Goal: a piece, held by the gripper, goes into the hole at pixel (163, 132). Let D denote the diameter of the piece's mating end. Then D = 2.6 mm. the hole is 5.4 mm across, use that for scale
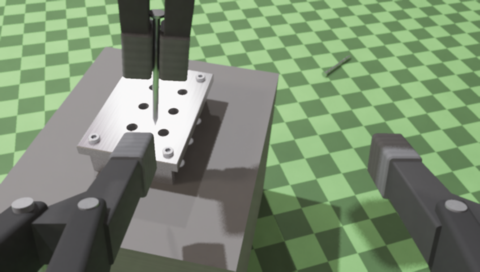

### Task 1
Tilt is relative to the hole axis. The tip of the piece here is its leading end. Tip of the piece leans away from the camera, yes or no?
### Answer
No
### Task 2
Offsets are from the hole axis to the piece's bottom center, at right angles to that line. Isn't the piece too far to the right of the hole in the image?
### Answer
No
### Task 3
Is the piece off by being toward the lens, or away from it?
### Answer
Toward the lens, 5.0 mm.
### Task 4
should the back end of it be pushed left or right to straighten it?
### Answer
left
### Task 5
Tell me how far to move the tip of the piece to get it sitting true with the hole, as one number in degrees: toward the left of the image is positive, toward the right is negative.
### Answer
-6°
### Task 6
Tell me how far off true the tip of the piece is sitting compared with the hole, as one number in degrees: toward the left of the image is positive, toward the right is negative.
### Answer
6°
